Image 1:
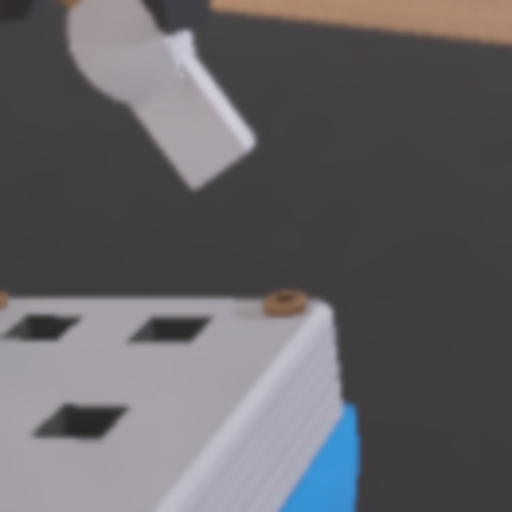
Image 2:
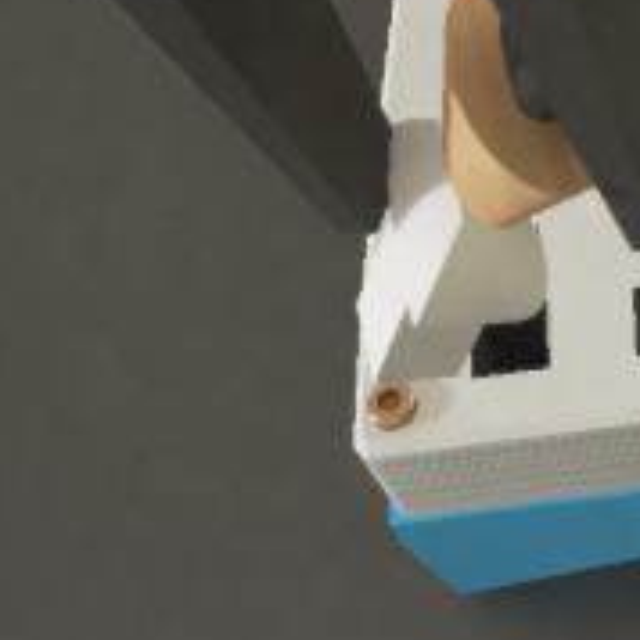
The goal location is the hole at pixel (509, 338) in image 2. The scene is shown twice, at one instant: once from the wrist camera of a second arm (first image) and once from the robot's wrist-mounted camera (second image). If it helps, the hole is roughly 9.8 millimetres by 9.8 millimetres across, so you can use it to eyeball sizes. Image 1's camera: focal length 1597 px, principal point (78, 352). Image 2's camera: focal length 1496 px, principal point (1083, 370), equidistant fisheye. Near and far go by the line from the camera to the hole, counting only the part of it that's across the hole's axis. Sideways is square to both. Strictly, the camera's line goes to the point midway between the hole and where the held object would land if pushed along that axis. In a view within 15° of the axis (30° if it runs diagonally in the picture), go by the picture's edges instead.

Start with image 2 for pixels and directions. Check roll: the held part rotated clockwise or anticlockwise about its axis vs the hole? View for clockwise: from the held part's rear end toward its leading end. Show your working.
Across its leading end, its midline runs from (366, 345) to (444, 340)
Matched to the hole, that would run from (365, 336) to (445, 350)
So it's rolled about 15° anticlockwise
So: anticlockwise

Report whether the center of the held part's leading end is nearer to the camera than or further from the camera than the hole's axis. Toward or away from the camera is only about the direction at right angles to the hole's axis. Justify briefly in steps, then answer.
Image 2: leading end at (406, 343), hole at (509, 338)
Image 1: leading end at (225, 165), hole at (170, 329)
Let g be the gap along the axis, d the offset away from image 2's camera, and s the offset to the right in image 2
s ≈ -10.7 mm
In image 2 it looks 4.2 mm out along the axis: 0.58 g + 0.81 d + 0.04 s = 4.2
In image 1 it looks 21.6 mm out along the axis: 0.94 g - 0.35 d = 21.6
Solving: g = 19.8 mm, d = -8.5 mm
So: nearer

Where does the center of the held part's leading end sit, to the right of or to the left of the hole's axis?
left

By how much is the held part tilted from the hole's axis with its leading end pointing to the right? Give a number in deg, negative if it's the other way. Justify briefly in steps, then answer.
Leading end at (406, 343)
30 mm back along its center line: (486, 166)
If it were straight, that would be at (310, 163)
The difference has a component of 159.0 px to the right
At about 11.16 px/mm, that's 159.0 / 11.16 = 14.2 mm
Its rear end leans asin(14.2 / 30) = 28° that way, so its leading end points to the left
So: -28

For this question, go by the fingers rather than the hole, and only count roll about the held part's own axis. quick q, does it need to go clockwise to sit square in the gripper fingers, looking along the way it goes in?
yes

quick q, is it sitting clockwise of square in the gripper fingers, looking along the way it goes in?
no
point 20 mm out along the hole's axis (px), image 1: (150, 192)
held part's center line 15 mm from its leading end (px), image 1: (160, 78)
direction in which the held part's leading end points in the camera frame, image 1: [0.60, 0.80, 0.09]
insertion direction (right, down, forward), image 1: [0.16, 0.92, 0.36]
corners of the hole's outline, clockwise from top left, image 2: (471, 309), (548, 298), (549, 368), (470, 379)
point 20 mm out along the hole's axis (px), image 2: (466, 240)
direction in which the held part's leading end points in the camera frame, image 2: [-0.57, 0.51, 0.64]
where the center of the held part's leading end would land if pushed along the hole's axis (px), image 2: (457, 434)
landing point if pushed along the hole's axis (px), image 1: (242, 298)
